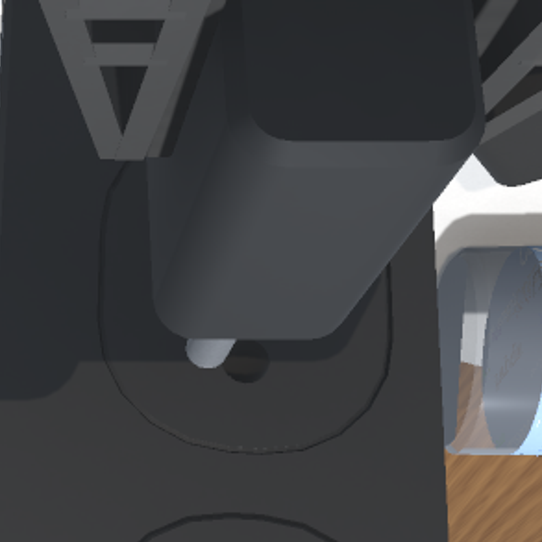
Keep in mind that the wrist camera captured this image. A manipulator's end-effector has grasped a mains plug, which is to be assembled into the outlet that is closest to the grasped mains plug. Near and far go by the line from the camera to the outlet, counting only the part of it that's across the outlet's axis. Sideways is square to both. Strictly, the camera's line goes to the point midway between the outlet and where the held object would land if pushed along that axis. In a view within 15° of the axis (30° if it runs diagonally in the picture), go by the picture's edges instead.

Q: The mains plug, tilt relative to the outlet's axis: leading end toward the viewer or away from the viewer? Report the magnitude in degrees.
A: away, 1°
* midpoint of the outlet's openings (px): (245, 280)
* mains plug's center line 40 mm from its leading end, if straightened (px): (320, 18)
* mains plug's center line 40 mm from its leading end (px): (312, 25)

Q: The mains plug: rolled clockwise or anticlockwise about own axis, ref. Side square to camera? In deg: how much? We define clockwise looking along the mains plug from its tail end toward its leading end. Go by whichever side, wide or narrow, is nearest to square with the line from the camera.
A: anticlockwise, 25°
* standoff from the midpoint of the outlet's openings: 3.3 mm

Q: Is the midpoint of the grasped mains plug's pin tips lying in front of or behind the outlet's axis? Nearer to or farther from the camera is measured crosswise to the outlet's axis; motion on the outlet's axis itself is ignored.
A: in front

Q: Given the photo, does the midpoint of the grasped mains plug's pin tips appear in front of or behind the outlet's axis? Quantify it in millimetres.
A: in front, 2.9 mm

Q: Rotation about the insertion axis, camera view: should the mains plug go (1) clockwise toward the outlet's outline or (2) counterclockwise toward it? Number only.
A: 1

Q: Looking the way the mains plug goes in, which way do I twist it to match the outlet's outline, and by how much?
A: Clockwise, 3°
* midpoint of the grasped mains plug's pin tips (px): (200, 268)

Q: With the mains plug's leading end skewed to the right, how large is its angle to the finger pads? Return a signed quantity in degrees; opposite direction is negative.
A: 0
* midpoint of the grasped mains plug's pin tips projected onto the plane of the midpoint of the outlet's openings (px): (194, 282)

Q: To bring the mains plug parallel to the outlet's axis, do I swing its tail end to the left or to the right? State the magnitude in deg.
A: 0°
